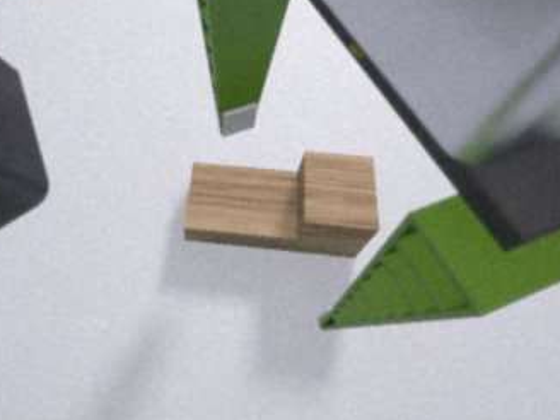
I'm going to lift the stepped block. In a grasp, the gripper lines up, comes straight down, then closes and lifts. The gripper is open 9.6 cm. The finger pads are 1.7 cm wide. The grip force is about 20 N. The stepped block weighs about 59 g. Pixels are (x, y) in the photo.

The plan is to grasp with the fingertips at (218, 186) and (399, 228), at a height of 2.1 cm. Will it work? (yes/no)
yes
